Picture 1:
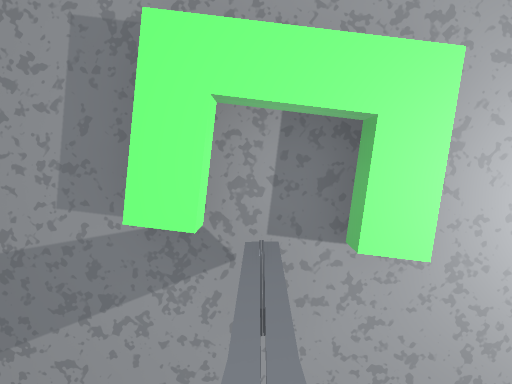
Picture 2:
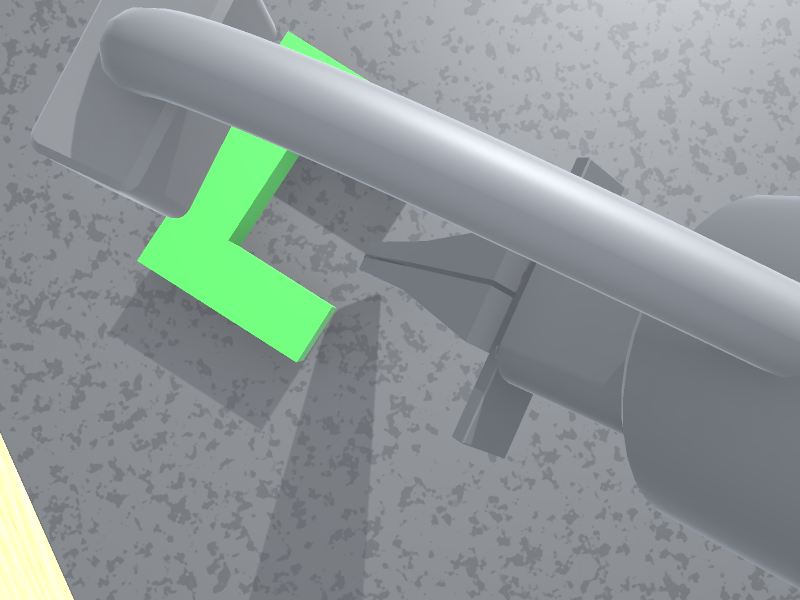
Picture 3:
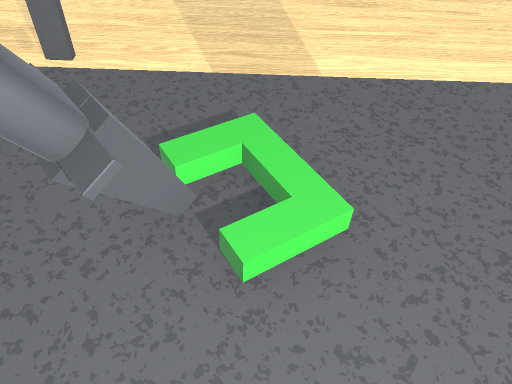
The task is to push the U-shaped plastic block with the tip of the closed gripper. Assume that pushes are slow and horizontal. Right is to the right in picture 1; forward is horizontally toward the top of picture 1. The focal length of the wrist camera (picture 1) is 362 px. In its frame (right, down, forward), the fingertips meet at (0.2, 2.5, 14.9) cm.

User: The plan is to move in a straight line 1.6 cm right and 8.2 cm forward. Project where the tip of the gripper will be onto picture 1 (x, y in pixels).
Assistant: (304, 48)

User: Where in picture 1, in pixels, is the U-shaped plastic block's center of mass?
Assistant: (290, 120)

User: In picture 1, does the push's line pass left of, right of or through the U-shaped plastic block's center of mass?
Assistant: Through it

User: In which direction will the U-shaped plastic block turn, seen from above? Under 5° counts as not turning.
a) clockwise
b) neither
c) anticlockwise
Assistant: b
